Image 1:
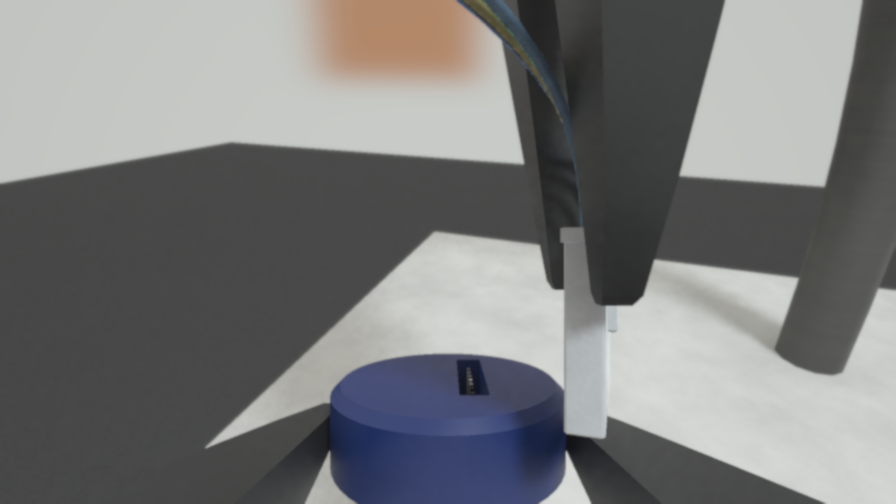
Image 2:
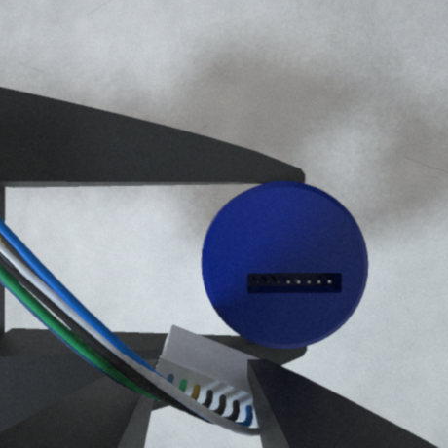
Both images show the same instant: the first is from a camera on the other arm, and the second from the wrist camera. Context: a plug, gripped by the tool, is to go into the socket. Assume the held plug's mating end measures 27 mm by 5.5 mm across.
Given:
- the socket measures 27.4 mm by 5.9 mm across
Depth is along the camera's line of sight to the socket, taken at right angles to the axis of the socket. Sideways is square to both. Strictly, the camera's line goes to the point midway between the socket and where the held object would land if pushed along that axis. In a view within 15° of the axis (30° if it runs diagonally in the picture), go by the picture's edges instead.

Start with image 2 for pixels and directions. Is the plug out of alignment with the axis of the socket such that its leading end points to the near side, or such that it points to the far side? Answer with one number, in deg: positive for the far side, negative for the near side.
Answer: 0.0
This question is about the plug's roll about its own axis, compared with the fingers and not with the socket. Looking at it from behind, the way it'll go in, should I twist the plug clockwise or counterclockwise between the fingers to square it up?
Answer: counterclockwise
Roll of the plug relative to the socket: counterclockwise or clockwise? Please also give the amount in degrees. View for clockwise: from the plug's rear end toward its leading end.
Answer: Clockwise, 22.1°
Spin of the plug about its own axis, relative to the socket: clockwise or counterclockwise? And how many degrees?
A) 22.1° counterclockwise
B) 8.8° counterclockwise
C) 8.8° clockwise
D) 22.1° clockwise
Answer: D
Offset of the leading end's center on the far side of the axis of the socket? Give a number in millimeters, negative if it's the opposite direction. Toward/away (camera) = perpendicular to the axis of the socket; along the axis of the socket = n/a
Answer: 6.2
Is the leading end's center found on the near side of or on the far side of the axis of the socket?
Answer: Far side
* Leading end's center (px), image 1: (590, 404)
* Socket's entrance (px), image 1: (470, 374)
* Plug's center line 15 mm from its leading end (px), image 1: (590, 314)
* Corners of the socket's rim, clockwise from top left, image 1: (456, 359), (479, 359), (490, 395), (459, 395)
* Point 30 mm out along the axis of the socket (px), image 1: (470, 239)
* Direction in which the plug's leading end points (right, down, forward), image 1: [0.00, 1.00, 0.00]
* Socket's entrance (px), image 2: (294, 283)
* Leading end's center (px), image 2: (212, 350)
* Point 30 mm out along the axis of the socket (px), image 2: (325, 306)
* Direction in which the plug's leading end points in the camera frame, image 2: [0.00, 0.02, 1.00]
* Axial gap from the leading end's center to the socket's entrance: 1.9 mm
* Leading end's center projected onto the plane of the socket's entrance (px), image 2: (212, 348)
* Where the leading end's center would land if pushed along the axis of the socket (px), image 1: (590, 416)
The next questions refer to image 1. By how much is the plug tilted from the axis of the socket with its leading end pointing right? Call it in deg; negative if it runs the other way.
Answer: 0.0
